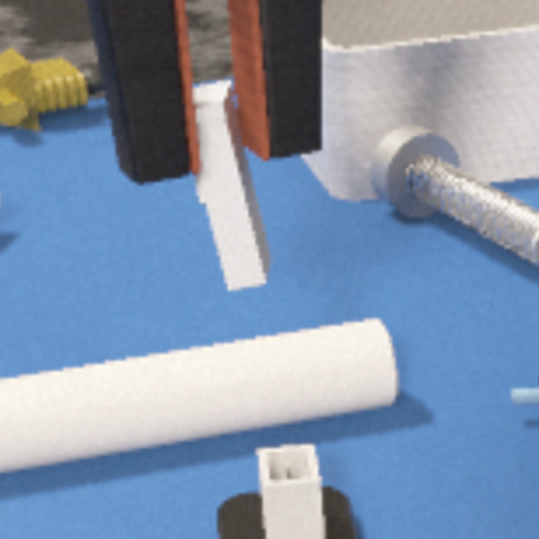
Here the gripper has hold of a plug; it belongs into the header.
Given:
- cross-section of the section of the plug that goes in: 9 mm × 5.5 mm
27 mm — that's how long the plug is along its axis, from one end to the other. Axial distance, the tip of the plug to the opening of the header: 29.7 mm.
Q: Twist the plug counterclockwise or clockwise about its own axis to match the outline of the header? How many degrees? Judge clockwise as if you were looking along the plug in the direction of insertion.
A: 9° counterclockwise
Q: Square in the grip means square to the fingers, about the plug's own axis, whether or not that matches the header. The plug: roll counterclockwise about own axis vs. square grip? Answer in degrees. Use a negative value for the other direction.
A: -27
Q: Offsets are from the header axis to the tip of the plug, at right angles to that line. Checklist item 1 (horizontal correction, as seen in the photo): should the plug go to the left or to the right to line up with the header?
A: Right
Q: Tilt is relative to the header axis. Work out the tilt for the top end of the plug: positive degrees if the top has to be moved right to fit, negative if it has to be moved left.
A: +9°
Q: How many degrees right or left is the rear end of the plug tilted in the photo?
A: 9° left.
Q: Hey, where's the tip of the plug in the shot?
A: (250, 276)
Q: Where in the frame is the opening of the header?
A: (288, 464)
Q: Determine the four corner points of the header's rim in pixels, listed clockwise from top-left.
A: (266, 452), (305, 448), (310, 477), (270, 481)
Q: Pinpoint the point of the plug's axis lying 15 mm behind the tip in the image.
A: (226, 178)
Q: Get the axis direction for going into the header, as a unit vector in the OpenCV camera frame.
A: [0.05, 0.88, 0.47]
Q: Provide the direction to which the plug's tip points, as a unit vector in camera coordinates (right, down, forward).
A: [0.20, 0.86, 0.47]
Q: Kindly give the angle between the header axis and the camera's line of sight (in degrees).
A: 62
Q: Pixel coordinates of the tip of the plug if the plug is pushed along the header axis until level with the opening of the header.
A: (266, 458)
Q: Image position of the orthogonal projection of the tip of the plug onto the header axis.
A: (273, 281)
